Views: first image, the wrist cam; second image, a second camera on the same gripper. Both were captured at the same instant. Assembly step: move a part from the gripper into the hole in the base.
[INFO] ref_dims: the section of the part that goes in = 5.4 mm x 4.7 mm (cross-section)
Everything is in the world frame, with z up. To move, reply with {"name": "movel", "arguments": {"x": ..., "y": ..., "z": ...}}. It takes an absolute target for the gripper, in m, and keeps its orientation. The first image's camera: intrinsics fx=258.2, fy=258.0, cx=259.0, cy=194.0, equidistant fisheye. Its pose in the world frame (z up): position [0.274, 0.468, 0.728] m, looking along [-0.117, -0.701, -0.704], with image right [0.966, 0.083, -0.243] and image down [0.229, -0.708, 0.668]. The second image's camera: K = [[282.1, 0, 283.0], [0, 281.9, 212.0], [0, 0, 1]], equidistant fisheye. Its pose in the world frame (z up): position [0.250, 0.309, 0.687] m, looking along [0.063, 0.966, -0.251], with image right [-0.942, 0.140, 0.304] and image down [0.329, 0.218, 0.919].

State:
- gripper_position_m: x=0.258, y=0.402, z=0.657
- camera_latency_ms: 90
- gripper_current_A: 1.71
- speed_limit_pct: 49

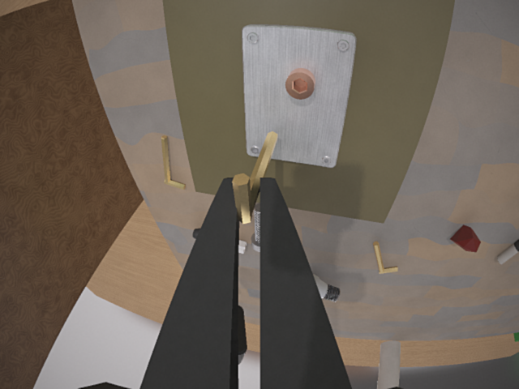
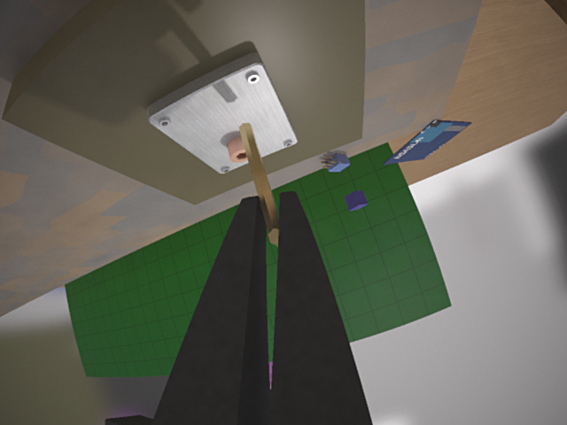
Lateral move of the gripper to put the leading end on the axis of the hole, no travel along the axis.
{"name": "movel", "arguments": {"x": 0.266, "y": 0.428, "z": 0.657}}
